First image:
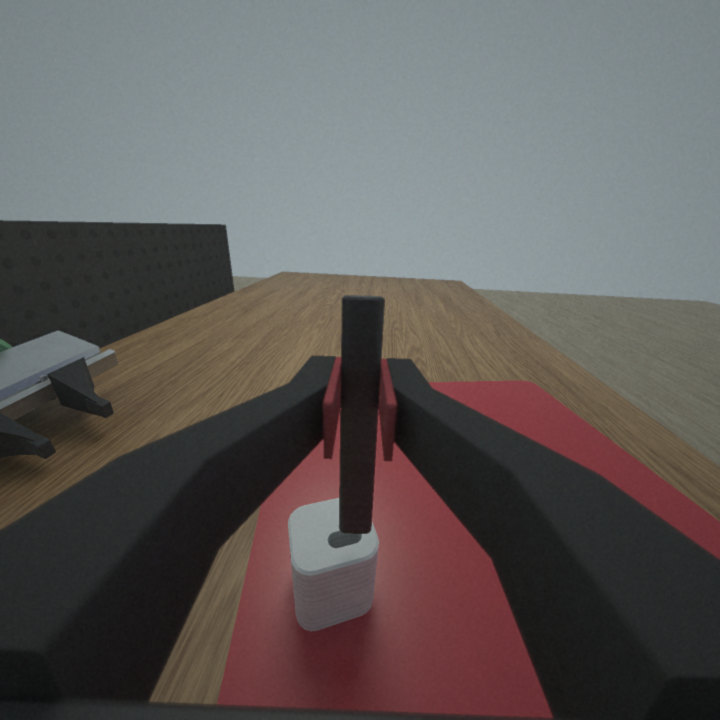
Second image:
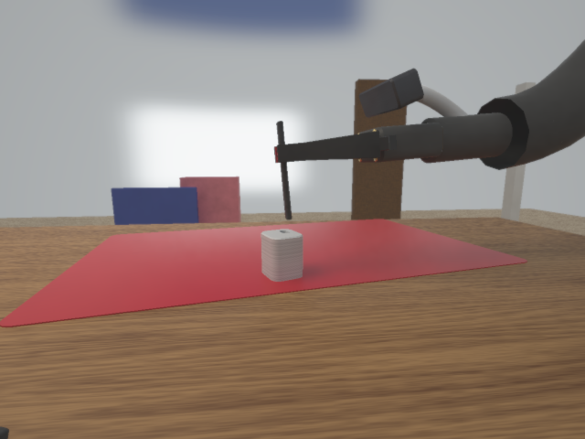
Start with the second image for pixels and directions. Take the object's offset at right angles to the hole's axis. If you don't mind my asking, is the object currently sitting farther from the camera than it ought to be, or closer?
farther

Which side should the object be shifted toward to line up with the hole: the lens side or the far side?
the lens side

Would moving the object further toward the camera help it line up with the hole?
Yes

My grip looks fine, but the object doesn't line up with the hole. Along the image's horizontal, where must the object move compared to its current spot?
To the left of it.

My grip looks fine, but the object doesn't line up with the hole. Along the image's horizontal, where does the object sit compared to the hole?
To the right of it.

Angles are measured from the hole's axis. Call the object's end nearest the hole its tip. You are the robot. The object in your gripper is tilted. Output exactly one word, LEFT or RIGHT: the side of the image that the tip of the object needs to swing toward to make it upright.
LEFT

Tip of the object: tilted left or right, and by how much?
Right by 5°
